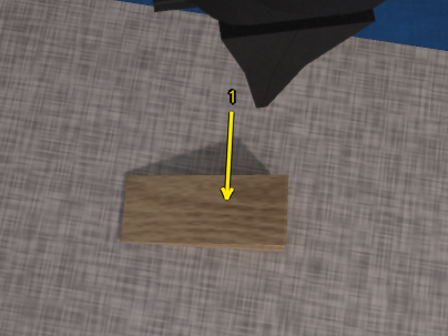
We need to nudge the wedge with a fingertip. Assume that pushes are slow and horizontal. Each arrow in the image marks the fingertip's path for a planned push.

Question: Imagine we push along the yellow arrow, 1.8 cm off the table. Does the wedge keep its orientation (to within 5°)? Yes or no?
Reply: Yes
